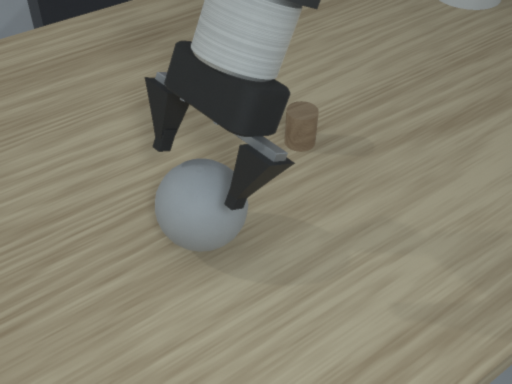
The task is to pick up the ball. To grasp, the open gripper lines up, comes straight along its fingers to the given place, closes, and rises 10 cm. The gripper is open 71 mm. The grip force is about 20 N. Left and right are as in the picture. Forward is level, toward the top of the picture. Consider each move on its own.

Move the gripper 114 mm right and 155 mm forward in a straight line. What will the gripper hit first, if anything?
Nothing

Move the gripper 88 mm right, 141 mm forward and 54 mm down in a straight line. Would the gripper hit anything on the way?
No.
